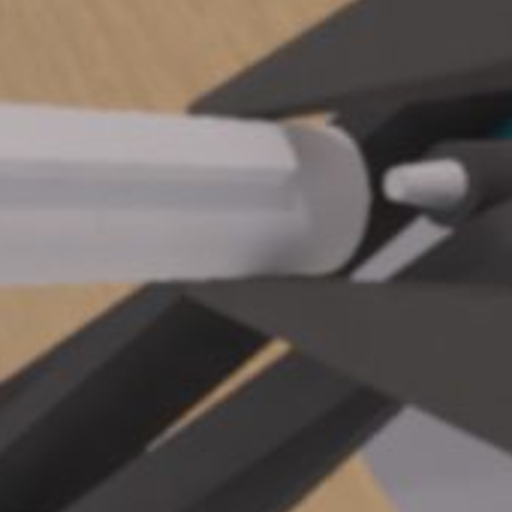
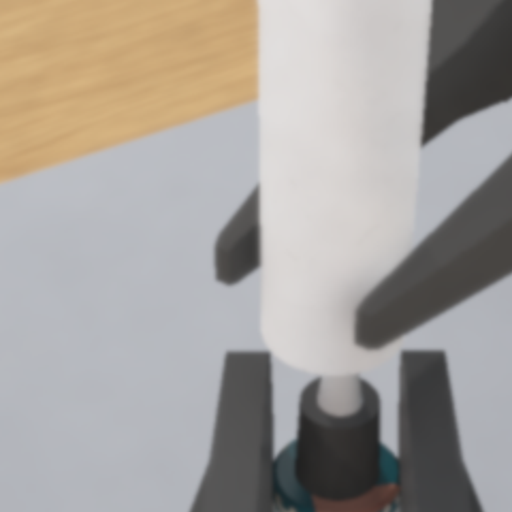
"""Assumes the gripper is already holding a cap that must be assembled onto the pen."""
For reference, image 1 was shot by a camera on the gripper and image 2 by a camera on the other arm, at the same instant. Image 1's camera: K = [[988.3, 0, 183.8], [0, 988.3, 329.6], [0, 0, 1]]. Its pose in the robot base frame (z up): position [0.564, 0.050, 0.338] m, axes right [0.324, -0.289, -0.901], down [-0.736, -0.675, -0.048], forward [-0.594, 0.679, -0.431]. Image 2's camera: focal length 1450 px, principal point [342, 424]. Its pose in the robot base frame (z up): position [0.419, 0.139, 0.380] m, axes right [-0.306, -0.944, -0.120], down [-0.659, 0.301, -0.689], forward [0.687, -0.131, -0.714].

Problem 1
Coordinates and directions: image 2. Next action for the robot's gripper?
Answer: Shift the cap 0.9 mm right and 4.1 mm farther from the camera. Then slide it straight on.
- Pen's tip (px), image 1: [396, 183]
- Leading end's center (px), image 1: [320, 200]
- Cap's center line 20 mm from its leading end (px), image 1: [135, 197]
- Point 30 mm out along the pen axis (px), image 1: [115, 176]
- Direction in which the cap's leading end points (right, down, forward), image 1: [0.84, -0.06, 0.53]
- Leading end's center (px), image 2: [333, 330]
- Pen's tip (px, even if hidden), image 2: [341, 350]
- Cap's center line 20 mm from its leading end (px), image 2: [339, 152]
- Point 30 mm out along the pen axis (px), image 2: [352, 86]
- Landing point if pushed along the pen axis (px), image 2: [331, 376]
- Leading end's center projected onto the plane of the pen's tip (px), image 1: [366, 200]

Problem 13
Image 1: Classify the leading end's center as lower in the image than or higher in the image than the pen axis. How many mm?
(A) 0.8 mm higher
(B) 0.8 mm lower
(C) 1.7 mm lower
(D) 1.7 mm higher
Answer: C

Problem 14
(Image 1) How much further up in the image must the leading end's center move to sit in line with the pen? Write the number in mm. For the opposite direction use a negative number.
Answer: 1.7
